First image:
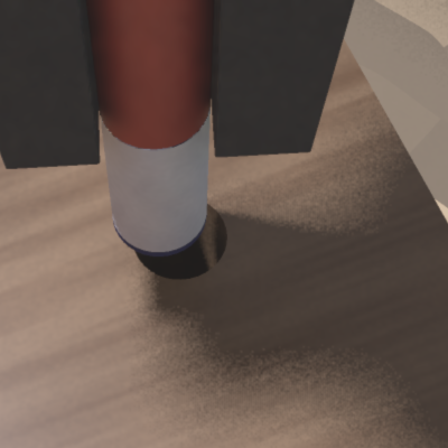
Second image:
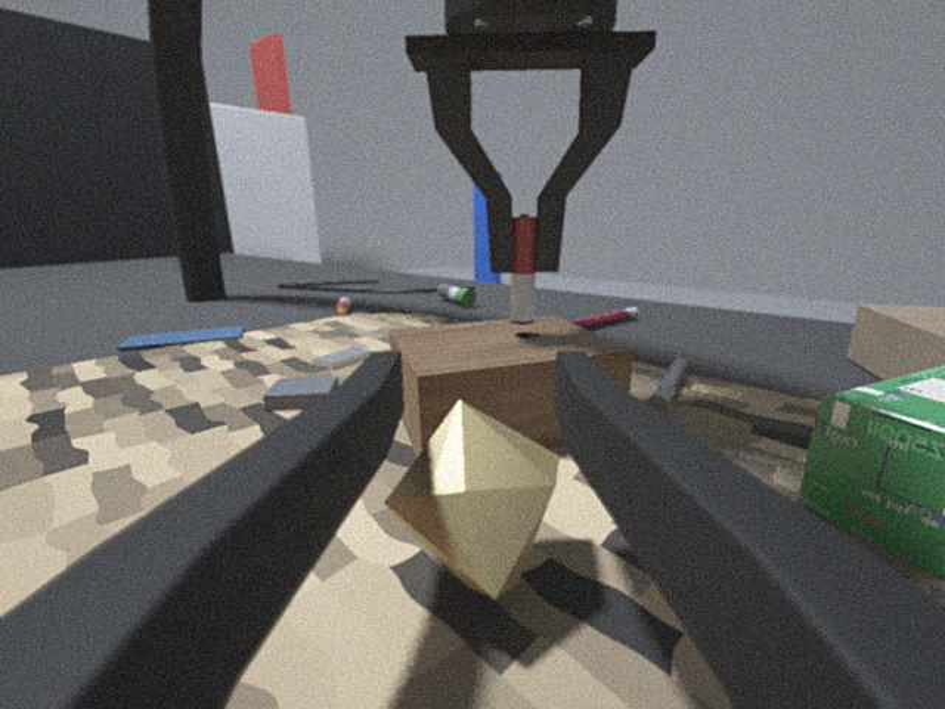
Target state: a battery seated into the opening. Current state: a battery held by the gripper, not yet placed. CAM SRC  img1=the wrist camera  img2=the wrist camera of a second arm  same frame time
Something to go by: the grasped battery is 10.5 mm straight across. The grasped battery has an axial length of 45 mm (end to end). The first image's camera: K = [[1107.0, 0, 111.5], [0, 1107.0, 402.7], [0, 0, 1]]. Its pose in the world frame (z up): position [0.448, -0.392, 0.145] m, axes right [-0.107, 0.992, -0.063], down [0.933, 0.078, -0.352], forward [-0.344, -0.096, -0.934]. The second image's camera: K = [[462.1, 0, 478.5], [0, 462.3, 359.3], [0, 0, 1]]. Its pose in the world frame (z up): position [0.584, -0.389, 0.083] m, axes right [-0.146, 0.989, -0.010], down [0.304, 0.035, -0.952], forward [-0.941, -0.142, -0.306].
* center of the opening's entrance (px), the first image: (179, 237)
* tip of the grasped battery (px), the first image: (159, 216)
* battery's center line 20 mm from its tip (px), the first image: (155, 111)
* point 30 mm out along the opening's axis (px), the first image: (177, 76)
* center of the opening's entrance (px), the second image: (527, 335)
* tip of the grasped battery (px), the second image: (522, 322)
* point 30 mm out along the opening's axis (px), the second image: (528, 266)
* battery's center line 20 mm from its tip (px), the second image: (523, 276)
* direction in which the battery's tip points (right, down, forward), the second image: [0.01, 0.95, 0.32]
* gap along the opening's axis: 6 mm
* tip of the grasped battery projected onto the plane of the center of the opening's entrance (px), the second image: (522, 335)
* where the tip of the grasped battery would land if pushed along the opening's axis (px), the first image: (160, 242)
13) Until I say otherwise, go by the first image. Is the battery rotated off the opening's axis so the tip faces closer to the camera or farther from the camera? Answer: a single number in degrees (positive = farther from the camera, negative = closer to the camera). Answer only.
+1
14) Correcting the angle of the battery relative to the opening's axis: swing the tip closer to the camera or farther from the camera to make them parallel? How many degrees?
1 deg closer
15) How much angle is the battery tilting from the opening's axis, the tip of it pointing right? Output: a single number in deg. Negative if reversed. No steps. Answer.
0
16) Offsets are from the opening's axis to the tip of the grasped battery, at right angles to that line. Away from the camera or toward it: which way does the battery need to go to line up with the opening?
away
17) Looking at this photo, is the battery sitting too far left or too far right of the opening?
It's sitting too far left.
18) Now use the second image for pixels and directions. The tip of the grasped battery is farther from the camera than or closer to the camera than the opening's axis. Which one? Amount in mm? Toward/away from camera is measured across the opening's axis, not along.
1 mm closer
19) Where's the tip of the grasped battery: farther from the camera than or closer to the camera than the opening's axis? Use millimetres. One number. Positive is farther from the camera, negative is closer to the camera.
-1
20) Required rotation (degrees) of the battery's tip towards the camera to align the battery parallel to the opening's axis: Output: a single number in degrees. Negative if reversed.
+1
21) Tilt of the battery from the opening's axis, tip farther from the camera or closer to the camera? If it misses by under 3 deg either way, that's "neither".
neither
